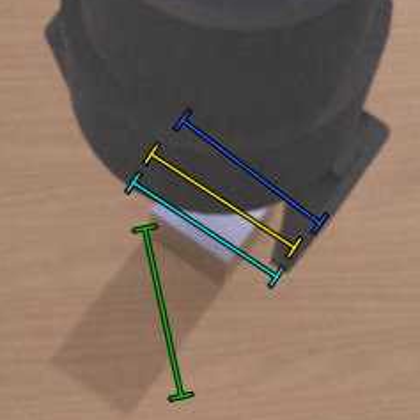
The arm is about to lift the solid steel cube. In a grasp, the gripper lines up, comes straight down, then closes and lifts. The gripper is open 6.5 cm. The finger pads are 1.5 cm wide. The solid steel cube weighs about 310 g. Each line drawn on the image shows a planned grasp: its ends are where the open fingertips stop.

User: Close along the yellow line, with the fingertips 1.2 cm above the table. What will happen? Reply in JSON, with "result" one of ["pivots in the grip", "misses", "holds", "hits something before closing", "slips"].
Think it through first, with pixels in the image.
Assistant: Open fingertips: (151, 154) and (294, 247)
Way in: clear.
The fingers overlap it by 2.2 cm from their tips.
Width at the pads: 3.3 cm
Once gripped, the pads press on it head-on.
Weight: about 310 g
Center of mass: (213, 214), 0.8 cm horizontally from the middle of where it's gripped
The pads can hold that.
Answer: {"result": "holds"}
